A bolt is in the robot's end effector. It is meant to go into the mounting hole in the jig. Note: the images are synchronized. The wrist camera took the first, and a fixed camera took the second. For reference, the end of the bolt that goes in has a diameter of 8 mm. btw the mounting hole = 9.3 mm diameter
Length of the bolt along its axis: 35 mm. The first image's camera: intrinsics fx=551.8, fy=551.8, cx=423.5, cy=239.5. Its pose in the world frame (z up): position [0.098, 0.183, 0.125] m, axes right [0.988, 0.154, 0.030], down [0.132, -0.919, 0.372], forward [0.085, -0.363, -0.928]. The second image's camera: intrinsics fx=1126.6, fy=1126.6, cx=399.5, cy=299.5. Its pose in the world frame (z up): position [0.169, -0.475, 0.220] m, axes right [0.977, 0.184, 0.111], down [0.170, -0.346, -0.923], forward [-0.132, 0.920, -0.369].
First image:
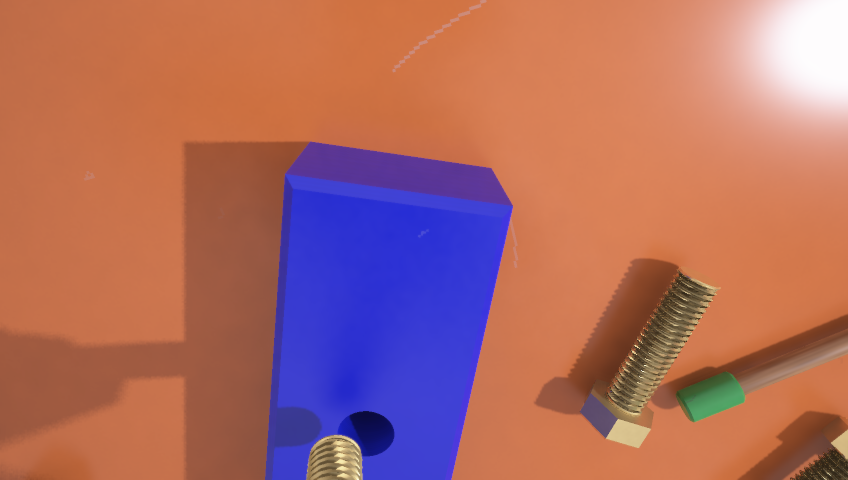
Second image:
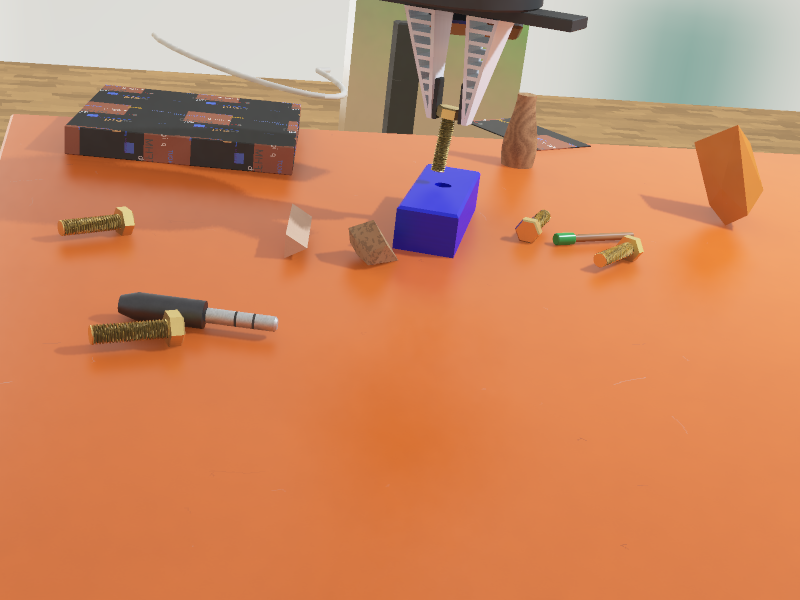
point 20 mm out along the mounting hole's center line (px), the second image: (447, 149)
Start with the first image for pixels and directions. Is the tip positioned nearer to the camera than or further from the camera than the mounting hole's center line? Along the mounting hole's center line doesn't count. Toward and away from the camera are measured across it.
nearer
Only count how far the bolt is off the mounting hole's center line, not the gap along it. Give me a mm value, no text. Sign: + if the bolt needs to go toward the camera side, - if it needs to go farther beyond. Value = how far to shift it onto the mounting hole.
-1.8
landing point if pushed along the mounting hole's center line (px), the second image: (435, 183)
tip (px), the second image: (437, 170)
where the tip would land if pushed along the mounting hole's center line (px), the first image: (340, 422)
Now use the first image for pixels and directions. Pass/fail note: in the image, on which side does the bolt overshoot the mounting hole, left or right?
Left
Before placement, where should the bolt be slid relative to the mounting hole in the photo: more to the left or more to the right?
It should be slid more to the right.
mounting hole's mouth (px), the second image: (443, 185)
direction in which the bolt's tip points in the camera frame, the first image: [-0.11, -0.32, 0.94]
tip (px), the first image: (335, 454)
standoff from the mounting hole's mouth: 7.1 mm
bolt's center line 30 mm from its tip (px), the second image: (448, 117)
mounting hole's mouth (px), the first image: (366, 434)
